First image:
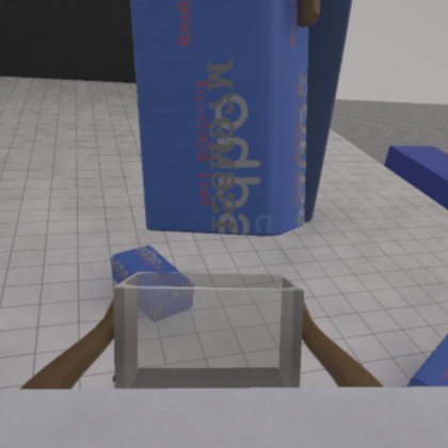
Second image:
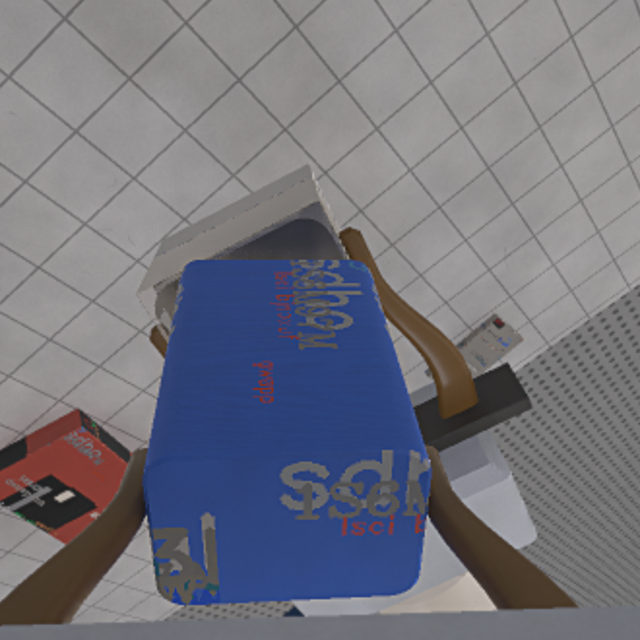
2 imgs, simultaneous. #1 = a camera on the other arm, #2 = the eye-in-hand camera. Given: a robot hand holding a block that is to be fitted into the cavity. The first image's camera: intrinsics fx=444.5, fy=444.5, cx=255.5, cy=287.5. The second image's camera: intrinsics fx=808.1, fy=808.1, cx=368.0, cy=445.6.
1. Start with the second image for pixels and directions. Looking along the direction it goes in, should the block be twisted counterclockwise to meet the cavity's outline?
Yes.
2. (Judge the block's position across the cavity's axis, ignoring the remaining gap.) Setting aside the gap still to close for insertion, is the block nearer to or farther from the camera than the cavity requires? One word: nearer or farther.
nearer
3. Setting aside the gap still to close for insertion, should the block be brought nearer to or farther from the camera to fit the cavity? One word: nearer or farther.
farther
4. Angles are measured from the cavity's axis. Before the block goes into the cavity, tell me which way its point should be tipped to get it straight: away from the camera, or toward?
Away
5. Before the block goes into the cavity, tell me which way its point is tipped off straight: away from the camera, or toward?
Toward
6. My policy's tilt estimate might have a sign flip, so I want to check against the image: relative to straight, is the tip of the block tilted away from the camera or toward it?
The tip is tilted toward the camera.
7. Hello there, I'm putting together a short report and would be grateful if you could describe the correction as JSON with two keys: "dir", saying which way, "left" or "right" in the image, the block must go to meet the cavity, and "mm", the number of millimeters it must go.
{"dir": "left", "mm": 3.5}
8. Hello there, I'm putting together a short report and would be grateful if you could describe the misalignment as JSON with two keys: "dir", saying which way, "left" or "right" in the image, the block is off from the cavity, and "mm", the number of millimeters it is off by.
{"dir": "right", "mm": 3.5}
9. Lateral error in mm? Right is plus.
3.5 mm
